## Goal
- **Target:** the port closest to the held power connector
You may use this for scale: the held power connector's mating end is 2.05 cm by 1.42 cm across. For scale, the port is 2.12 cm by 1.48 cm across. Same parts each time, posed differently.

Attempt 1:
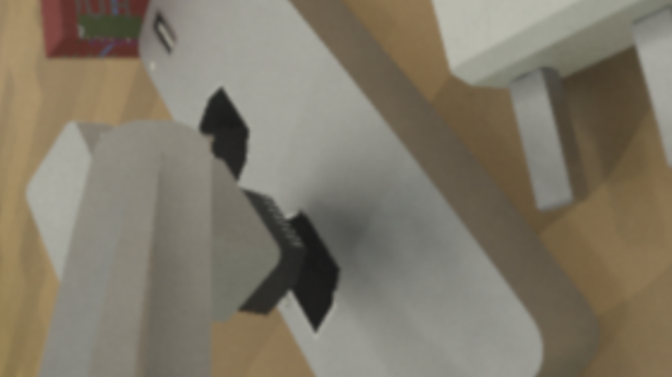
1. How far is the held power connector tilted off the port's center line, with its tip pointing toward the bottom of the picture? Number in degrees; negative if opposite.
13.1
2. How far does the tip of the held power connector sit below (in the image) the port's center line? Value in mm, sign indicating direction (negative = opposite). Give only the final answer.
-4.0
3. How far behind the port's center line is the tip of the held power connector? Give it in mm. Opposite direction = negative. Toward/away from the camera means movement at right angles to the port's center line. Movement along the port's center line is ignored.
3.0
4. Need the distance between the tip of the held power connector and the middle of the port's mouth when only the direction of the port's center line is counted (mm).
6.1

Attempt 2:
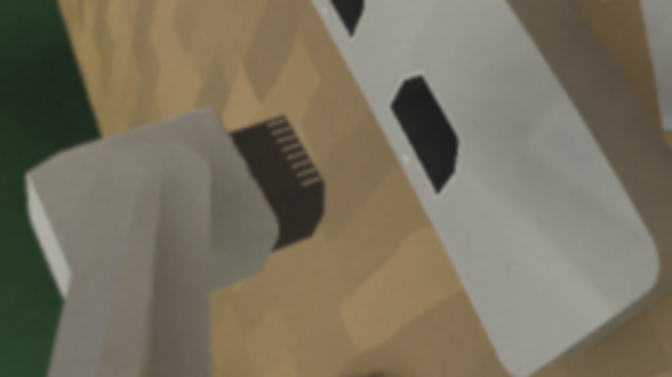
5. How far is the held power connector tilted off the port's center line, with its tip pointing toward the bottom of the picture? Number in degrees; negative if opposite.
-4.4
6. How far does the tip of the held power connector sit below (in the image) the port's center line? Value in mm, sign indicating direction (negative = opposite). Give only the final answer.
1.4
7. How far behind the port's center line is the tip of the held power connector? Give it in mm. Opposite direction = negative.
2.3
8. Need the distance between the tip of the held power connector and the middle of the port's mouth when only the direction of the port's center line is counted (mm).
26.8

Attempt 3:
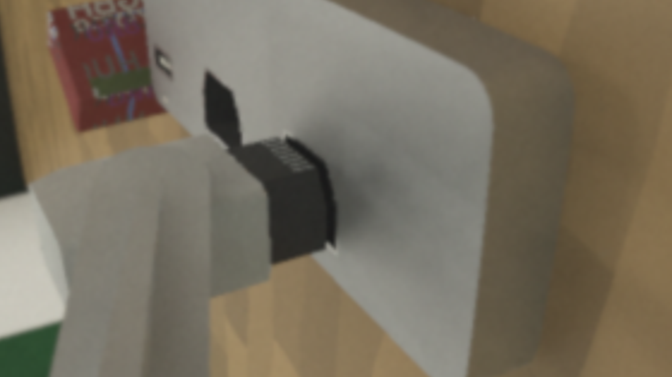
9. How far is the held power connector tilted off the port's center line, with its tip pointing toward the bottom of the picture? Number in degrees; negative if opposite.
-0.1
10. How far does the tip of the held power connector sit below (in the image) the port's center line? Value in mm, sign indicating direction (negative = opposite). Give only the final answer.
-0.1
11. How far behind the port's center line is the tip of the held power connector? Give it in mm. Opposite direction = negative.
0.3
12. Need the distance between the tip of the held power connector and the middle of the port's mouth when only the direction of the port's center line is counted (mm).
1.3

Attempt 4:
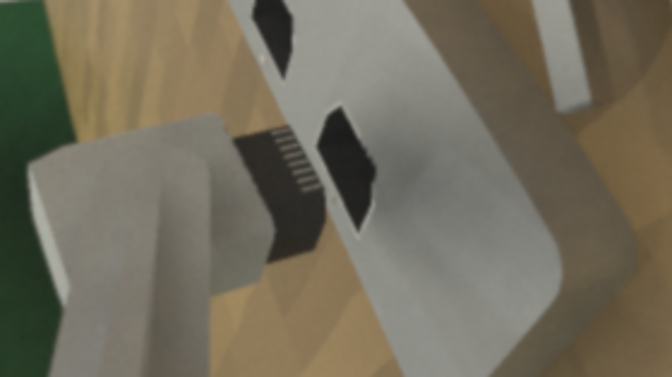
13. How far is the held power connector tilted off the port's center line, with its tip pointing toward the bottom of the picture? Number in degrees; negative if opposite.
-5.4
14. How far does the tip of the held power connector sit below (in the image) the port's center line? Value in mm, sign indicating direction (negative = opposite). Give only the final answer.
1.9
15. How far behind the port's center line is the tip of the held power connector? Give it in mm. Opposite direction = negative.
1.0
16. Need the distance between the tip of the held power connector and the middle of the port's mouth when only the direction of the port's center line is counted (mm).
9.0

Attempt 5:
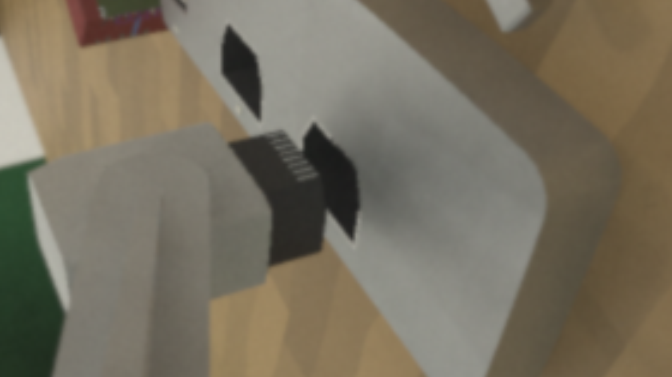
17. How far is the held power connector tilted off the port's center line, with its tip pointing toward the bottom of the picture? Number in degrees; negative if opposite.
0.0
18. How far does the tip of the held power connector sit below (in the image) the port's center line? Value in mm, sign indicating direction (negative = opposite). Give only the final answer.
0.0
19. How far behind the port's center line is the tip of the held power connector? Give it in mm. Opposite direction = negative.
0.0
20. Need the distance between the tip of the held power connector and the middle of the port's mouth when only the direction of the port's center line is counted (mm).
6.1
